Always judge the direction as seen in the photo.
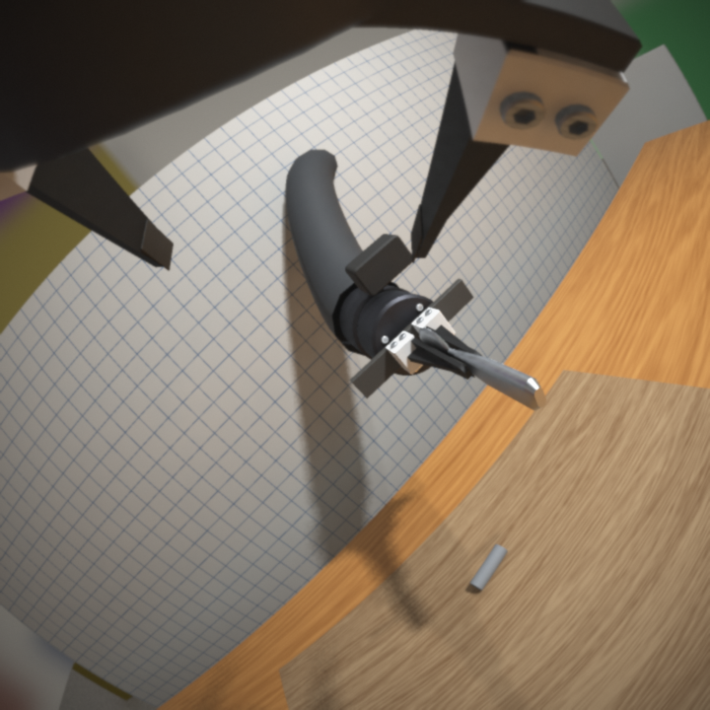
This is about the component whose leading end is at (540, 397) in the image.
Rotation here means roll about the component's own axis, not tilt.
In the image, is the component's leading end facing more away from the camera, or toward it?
Toward

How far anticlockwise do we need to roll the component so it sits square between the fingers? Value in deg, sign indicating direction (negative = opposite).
8

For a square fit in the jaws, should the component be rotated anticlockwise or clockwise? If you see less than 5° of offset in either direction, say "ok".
Anticlockwise
